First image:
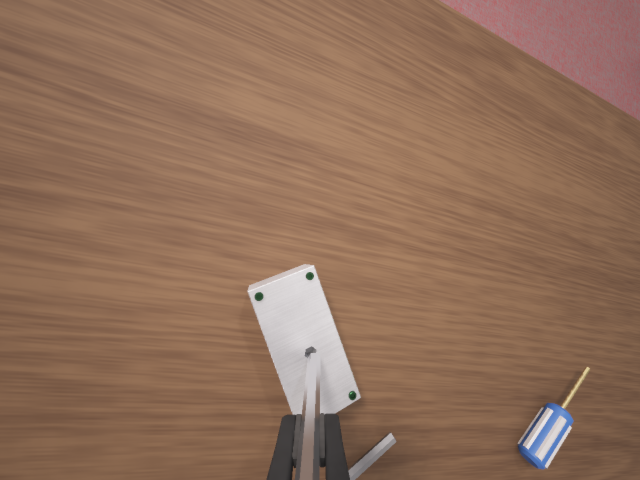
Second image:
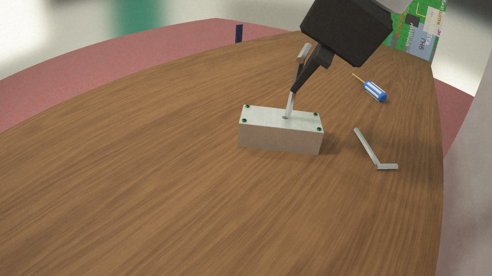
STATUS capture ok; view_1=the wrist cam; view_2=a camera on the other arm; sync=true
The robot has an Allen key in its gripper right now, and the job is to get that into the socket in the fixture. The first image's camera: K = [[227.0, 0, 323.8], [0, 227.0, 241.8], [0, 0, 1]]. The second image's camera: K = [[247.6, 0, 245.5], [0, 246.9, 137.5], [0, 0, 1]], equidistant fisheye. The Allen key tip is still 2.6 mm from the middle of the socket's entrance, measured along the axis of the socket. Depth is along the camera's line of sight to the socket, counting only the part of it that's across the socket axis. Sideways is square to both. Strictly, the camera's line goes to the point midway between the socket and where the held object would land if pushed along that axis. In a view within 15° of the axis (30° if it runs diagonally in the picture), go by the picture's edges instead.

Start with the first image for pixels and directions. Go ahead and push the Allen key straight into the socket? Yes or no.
No. Tilt the Allen key's back end 17 degrees to the right, pivoting on its tip. Roll it 18 degrees anticlockwise, as seen from its back end. Move the Allen key 0.29 cm nearer to the camera. Then slide it straight in.
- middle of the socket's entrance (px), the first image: (310, 352)
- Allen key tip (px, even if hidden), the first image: (314, 357)
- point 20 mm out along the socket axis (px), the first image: (318, 366)
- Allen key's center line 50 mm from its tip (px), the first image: (310, 422)
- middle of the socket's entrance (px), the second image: (285, 117)
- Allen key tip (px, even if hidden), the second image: (287, 115)
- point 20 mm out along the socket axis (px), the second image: (287, 102)
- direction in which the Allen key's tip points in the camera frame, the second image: [-0.04, 0.61, 0.79]
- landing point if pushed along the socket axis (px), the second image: (287, 117)
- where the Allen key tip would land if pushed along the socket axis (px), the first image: (313, 356)
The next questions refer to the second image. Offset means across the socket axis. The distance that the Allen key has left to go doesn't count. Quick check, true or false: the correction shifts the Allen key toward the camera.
True
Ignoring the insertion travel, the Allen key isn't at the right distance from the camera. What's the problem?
It's too far from the camera.
